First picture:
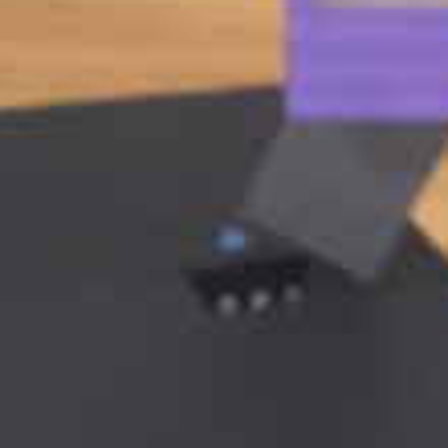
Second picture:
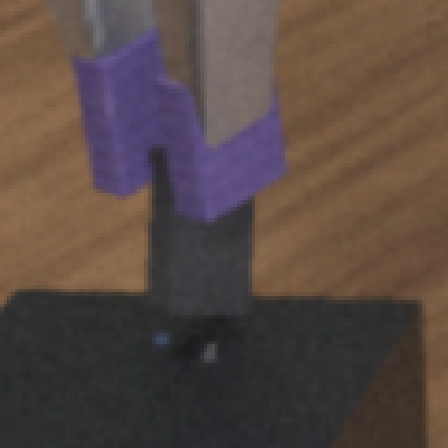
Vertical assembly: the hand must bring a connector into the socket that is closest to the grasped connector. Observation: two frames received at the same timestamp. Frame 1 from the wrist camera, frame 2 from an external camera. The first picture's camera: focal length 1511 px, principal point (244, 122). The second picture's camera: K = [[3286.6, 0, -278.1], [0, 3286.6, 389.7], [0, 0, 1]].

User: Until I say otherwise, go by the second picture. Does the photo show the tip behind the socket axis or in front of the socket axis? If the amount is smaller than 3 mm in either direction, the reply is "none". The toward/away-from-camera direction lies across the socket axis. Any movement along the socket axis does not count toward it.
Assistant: behind
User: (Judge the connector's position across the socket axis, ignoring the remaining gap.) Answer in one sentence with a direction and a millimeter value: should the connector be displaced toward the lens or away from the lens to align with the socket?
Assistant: It should be displaced 5.3 mm toward the lens.
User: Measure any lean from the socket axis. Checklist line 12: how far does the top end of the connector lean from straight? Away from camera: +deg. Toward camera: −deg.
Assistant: 16°
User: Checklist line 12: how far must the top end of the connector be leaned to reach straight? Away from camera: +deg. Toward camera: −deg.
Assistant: -16°
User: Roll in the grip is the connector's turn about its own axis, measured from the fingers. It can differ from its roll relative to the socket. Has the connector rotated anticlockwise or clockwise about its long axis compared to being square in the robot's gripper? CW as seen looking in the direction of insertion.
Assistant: clockwise
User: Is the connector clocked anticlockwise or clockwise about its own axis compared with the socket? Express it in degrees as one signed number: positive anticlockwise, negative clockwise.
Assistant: -41
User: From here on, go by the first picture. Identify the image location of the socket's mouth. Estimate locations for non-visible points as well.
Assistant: (265, 281)
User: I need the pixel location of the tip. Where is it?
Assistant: (307, 238)
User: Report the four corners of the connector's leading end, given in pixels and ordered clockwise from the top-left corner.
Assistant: (248, 192), (376, 260), (369, 286), (235, 215)
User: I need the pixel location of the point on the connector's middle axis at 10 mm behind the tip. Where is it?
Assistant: (363, 135)
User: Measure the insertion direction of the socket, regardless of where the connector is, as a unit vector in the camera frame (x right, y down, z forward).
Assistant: [-0.17, 0.86, 0.47]
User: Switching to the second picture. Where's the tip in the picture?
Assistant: (197, 314)
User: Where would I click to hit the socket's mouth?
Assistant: (206, 342)
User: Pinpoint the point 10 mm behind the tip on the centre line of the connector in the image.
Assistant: (201, 234)
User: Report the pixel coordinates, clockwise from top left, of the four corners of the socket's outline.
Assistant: (196, 324), (241, 326), (215, 360), (169, 358)
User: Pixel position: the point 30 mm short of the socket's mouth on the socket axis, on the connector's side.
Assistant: (190, 109)
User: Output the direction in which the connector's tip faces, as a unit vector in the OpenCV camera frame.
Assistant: [-0.04, 0.99, 0.10]
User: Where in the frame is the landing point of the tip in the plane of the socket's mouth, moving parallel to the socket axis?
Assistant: (198, 328)
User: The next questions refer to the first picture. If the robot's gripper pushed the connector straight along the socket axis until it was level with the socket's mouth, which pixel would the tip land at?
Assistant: (303, 257)
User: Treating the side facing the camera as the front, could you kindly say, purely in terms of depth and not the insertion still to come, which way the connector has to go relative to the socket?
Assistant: Toward the front
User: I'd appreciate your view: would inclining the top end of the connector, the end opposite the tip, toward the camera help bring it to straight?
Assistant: Yes
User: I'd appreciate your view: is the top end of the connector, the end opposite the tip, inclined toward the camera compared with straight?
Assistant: No
